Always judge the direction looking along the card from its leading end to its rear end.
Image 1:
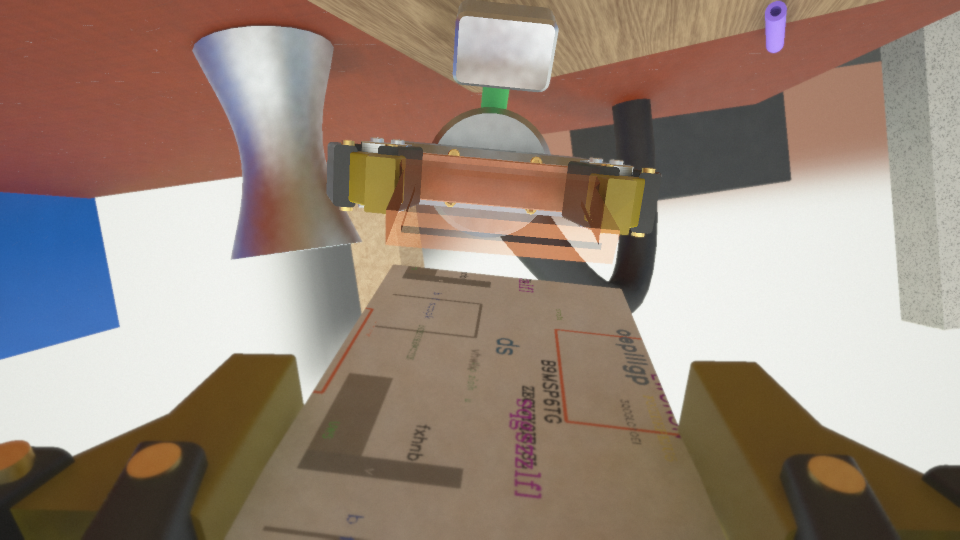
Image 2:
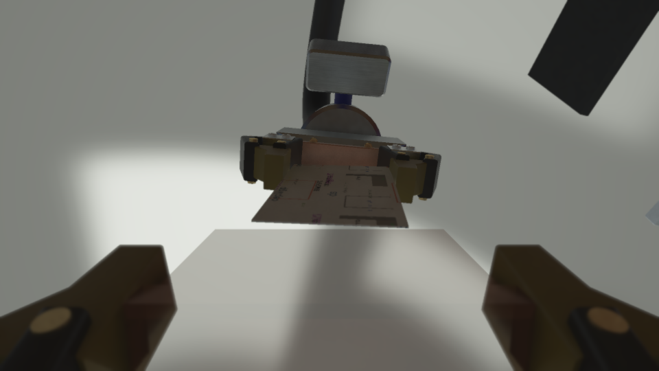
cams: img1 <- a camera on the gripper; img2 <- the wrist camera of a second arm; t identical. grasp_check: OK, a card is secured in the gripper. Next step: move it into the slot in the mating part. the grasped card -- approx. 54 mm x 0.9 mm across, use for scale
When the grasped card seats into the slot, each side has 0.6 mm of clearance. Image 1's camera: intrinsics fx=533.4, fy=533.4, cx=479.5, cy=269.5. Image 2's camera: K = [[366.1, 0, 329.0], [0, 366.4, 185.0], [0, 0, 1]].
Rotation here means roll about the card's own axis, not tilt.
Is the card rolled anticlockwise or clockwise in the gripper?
Anticlockwise

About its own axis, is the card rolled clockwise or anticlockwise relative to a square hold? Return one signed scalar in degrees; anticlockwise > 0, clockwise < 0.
5
